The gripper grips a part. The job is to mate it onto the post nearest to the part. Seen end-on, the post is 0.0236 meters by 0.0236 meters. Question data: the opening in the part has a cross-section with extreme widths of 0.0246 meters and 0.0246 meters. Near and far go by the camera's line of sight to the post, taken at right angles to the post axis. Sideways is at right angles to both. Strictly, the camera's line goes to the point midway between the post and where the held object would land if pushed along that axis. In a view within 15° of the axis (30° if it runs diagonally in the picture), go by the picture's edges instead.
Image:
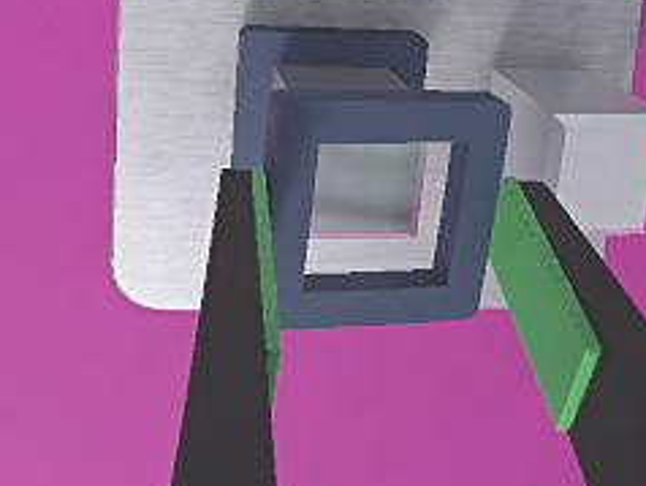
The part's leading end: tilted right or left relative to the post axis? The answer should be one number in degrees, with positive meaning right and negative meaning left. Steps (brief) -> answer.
Leading end at (373, 202)
10 mm back along its center line: (394, 226)
If it were straight, that would be at (386, 226)
The difference has a component of 6.4 px right
At about 6.63 px/mm, that's 6.4 / 6.63 = 1.0 mm
Its rear end leans asin(1.0 / 10) = 6° that way, so its leading end points left
=> -6
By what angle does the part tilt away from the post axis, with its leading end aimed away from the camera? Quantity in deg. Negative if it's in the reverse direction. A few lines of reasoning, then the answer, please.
If it were straight, the part would be seen about 25° from end-on
It's seen about 30° from end-on
Its rear end leans 30 - 25 = 5° away from the camera, so its leading end points toward the camera
=> -5
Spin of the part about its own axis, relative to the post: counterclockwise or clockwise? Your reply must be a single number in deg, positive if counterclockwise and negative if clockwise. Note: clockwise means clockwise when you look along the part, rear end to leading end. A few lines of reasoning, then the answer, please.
Across its leading end, its midline runs from (258, 204) to (478, 199)
Matched to the post, that would run from (258, 206) to (478, 197)
So it's rolled about 1° clockwise
=> -1
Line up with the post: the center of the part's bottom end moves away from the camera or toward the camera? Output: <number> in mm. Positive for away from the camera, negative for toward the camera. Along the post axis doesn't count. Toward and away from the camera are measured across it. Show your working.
Leading end at (373, 202), post at (361, 180)
Gap along the axis ≈ 10.7 mm
Pushed straight on, it lands at (360, 179)
Its miss has a component of 1.2 px toward the camera
Scale that way ≈ 5.33 px/mm
Offset = 1.2 / 5.33 = 0.2 mm
=> +0.2
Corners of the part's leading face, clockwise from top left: (269, 87), (494, 90), (460, 300), (247, 310)
